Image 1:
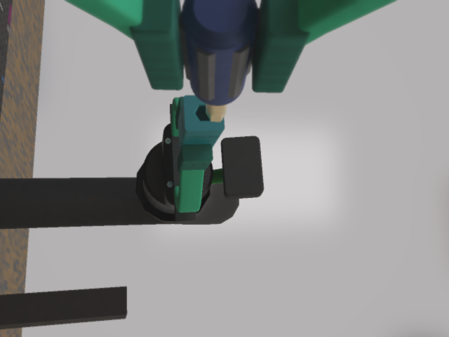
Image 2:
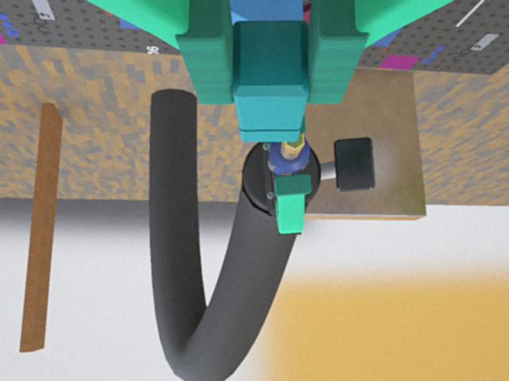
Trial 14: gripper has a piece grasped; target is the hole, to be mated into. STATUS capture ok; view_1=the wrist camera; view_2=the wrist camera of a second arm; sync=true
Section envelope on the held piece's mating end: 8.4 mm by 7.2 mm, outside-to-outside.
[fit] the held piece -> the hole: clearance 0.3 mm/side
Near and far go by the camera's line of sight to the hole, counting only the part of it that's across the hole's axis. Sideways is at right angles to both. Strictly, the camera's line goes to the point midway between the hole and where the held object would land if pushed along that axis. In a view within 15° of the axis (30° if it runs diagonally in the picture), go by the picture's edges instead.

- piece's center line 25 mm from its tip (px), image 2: [291, 147]

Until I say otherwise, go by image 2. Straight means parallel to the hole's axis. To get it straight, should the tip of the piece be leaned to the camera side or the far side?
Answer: Lean it 8.1° to the far side.

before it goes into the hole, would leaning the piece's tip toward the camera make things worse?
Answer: yes
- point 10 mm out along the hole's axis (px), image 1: [206, 106]
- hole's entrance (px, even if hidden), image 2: [269, 112]
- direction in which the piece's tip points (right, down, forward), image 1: [-0.03, 0.17, 0.98]
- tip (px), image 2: [294, 139]
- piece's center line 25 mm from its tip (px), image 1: [216, 93]

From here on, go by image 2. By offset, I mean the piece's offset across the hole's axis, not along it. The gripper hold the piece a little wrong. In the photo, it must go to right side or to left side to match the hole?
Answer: Left side

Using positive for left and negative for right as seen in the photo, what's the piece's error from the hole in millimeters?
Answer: -10 mm
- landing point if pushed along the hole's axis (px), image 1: [206, 132]
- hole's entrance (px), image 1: [204, 112]
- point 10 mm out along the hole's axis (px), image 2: [269, 121]
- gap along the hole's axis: 29 mm
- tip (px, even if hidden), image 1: [215, 113]
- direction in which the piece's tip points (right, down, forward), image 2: [-0.02, -0.03, -1.00]
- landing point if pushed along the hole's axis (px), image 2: [299, 113]

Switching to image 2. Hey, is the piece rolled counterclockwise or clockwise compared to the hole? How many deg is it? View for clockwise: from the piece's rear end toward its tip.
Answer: 4.7° clockwise

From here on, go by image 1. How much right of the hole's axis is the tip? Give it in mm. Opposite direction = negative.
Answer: 5
